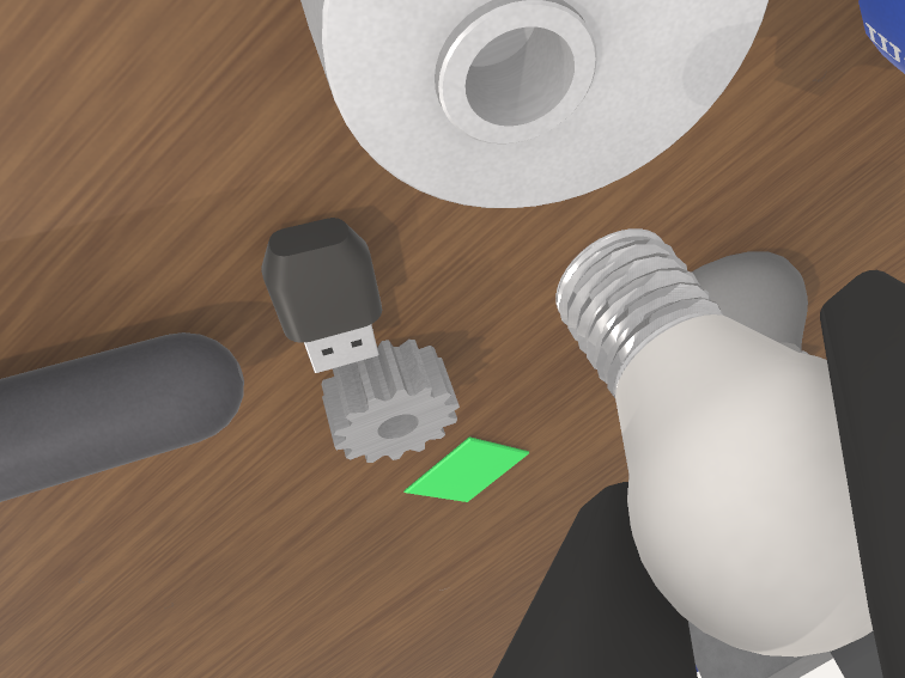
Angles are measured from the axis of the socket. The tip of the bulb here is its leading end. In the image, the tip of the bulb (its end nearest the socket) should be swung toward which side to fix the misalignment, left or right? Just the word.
right
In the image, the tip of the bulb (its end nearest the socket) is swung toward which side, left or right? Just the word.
left
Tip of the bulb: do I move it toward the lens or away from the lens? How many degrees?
Toward the lens, 3°
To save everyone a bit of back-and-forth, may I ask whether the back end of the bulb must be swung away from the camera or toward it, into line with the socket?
Away
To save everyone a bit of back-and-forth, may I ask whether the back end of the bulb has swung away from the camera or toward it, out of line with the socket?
Toward
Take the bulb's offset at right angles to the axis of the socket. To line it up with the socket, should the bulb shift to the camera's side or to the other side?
the camera's side
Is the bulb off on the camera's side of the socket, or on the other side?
the other side
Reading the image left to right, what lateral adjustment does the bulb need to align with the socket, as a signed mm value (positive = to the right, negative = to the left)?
+2 mm
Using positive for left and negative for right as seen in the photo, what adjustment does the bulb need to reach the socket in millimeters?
-2 mm
